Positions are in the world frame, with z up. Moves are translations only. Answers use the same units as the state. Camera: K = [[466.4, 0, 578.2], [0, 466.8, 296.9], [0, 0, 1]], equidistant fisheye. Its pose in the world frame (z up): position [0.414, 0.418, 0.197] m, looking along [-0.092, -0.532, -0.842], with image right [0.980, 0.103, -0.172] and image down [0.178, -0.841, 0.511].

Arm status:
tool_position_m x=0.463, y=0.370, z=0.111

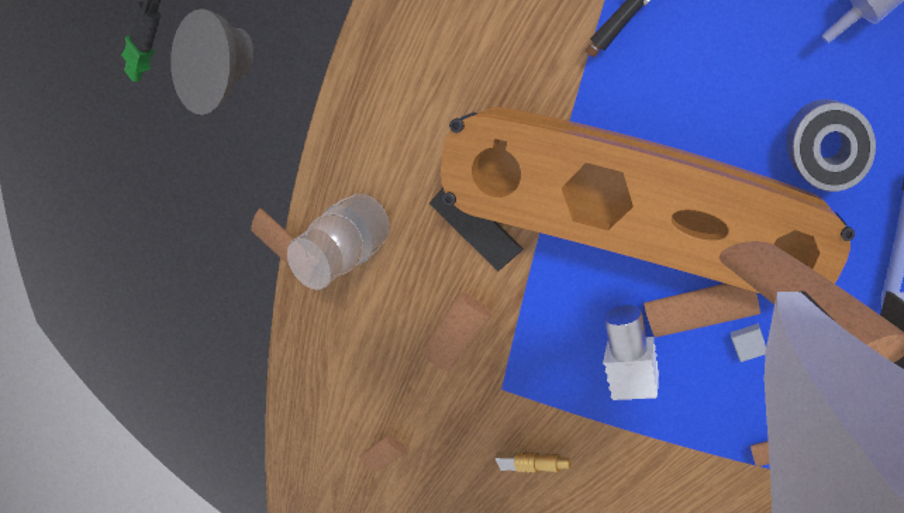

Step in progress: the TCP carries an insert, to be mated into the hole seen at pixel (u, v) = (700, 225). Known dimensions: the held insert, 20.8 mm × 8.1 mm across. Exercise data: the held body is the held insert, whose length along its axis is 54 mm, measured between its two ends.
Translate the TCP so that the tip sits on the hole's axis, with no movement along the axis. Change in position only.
x=-0.009, y=-0.014, z=0.000
